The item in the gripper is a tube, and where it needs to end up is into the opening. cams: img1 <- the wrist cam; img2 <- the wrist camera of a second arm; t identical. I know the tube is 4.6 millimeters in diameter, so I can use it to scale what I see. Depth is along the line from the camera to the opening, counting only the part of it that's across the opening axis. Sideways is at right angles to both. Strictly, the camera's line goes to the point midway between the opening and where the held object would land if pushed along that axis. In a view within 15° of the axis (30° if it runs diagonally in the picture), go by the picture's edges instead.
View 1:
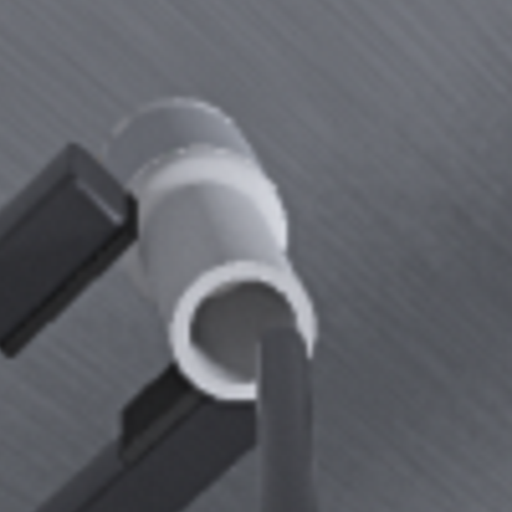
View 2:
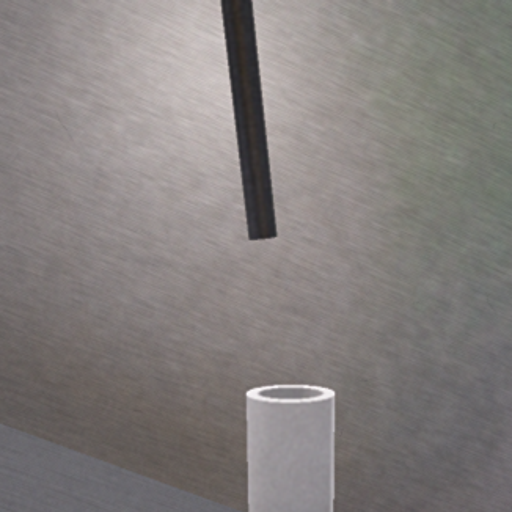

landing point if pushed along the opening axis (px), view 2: (264, 388)

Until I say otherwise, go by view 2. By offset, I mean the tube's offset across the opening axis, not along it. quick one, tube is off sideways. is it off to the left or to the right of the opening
to the left

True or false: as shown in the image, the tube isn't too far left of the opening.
False
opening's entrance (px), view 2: (290, 393)
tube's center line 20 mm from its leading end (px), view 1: (285, 424)
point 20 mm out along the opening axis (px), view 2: (290, 266)
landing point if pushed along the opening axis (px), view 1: (245, 272)
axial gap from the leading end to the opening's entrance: 24.2 mm
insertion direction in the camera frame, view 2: [0.00, 0.96, 0.26]

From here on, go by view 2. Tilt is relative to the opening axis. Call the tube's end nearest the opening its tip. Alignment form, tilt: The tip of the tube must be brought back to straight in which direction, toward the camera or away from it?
The tip must be brought back 5° toward the camera.

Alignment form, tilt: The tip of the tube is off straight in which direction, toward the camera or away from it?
The tip is off straight by 5° away from the camera.
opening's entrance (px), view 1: (243, 331)
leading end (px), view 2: (263, 238)
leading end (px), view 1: (281, 349)
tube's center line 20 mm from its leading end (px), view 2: (247, 100)
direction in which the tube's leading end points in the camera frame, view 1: [-0.01, -0.36, 0.93]

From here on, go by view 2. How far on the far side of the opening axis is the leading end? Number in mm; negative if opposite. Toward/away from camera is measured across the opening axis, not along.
4.3

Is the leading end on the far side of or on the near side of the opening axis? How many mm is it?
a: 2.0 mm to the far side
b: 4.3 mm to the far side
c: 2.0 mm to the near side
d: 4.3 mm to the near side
b
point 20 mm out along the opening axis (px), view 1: (273, 398)

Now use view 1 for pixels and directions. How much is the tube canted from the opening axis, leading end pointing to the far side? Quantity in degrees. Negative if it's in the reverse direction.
4

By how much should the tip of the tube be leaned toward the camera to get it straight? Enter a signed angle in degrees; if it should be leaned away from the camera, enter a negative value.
4°
